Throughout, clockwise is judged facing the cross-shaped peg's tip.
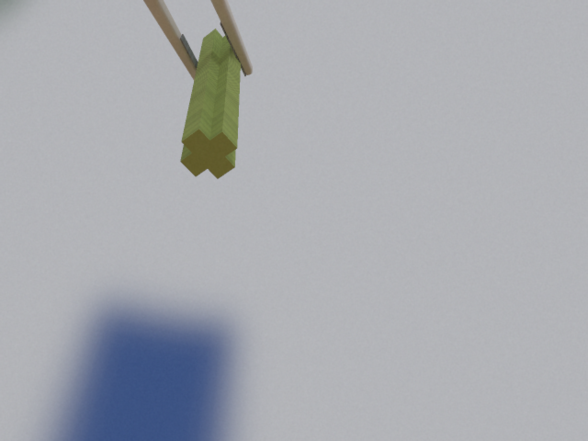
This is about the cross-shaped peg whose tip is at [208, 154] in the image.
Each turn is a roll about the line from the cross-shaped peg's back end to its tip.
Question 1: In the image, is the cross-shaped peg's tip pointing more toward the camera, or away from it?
toward
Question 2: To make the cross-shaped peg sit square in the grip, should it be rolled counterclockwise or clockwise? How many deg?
clockwise, 15°
